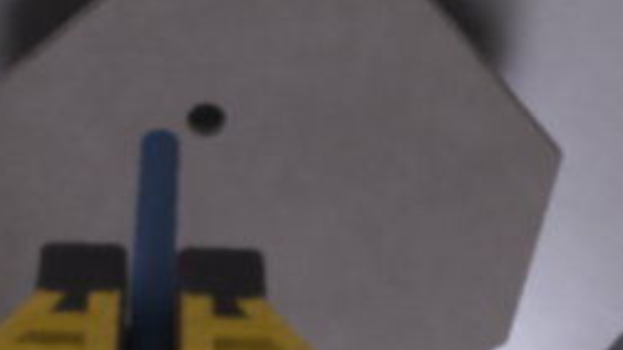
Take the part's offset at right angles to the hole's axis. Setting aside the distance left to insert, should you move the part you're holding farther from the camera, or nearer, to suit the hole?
Farther

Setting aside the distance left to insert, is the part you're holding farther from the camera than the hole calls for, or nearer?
Nearer

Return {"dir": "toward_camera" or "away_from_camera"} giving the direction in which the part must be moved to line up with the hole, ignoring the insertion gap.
{"dir": "away_from_camera"}

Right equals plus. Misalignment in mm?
-5.3 mm

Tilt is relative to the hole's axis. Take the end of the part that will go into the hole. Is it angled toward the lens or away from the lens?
Toward the lens

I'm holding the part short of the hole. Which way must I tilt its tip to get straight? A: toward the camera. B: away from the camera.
B

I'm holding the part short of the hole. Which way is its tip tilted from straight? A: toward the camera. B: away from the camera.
A
